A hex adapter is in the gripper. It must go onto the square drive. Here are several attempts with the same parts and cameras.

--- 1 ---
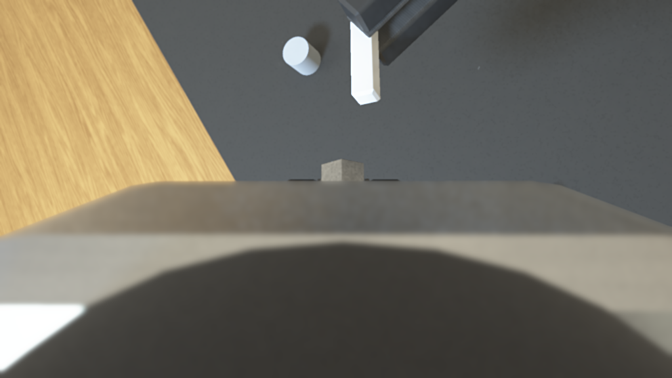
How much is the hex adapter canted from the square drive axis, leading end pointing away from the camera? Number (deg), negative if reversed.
4
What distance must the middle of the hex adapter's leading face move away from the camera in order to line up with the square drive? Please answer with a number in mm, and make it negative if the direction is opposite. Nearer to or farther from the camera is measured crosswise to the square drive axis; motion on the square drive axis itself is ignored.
-13.4
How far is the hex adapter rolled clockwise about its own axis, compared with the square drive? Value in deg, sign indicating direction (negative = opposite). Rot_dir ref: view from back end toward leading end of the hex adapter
19
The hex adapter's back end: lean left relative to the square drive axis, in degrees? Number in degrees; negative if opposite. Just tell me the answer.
0
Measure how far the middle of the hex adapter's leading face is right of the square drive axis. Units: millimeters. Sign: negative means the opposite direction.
-10.1
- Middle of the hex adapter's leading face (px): x=343, y=168
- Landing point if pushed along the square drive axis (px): x=343, y=114
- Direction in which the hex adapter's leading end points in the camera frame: [0.01, -0.94, 0.34]
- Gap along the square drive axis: 25.5 mm

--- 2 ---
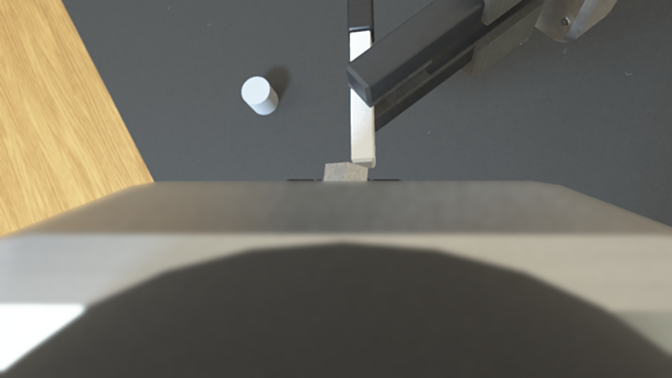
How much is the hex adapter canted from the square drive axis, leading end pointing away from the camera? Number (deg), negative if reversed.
-7
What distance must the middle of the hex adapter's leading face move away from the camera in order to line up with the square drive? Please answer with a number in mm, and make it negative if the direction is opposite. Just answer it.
0.6
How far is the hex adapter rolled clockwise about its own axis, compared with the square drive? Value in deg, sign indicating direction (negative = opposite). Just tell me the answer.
9
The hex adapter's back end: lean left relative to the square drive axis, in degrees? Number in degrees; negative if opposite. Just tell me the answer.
6
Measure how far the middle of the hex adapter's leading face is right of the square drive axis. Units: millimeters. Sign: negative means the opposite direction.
-7.3
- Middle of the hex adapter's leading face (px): x=346, y=168
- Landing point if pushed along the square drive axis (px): x=346, y=164
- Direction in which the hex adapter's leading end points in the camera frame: [0.11, -0.97, 0.22]
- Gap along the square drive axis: 1.7 mm

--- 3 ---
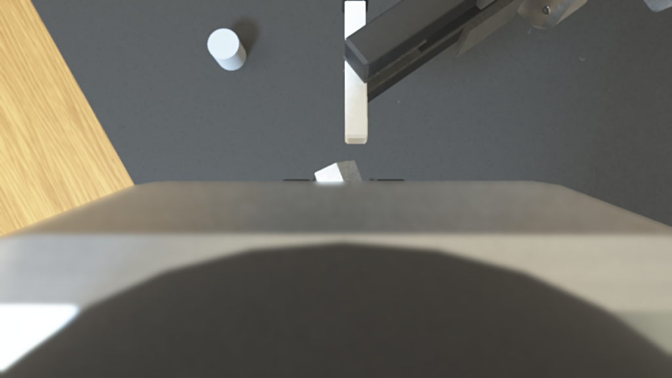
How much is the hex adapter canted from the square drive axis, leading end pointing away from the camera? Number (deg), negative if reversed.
-1
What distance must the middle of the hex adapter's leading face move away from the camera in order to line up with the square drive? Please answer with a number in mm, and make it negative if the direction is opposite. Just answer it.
1.2
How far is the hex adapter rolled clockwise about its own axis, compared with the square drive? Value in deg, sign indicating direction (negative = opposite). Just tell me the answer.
8
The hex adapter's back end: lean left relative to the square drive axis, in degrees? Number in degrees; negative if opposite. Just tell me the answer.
-20
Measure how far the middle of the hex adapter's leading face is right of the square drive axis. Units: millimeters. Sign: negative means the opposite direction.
-9.9
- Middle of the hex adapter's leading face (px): x=333, y=170
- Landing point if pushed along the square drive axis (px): x=333, y=140
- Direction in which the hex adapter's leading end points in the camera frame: [-0.34, -0.92, 0.21]
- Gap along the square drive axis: 13.5 mm

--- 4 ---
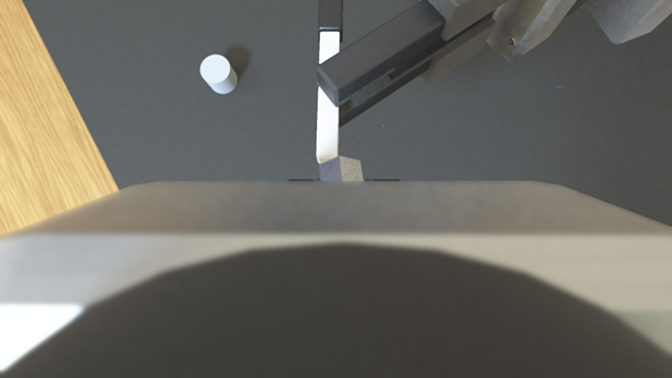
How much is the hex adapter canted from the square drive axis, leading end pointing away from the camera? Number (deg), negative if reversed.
14
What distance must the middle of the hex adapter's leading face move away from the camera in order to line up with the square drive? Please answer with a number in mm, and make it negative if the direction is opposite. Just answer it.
8.5
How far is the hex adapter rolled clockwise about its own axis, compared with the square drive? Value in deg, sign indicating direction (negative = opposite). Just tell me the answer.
0
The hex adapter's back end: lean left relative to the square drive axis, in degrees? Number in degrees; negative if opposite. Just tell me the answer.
-7
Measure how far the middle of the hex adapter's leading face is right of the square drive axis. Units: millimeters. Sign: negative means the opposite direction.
5.6
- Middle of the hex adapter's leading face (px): x=339, y=168
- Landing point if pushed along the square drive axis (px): x=339, y=154
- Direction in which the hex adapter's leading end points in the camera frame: [-0.10, -0.86, 0.50]
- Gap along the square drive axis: 6.4 mm

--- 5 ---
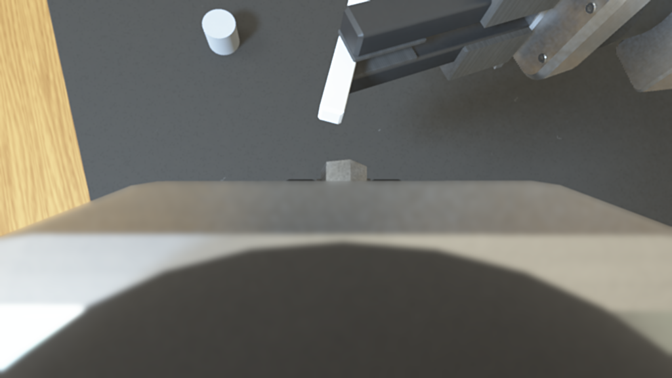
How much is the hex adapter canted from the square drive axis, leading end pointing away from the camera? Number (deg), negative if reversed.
-1
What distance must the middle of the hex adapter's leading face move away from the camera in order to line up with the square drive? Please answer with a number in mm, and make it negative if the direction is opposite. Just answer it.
-18.5
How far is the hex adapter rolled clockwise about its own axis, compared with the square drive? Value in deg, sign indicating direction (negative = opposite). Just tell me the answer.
7
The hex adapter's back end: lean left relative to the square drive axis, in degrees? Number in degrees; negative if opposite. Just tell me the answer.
-12
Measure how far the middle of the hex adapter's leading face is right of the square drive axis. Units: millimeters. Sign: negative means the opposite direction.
10.3
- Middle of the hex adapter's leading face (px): x=343, y=168
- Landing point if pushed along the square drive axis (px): x=348, y=144
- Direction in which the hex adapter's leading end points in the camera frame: [0.01, -0.94, 0.34]
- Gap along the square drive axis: 11.8 mm
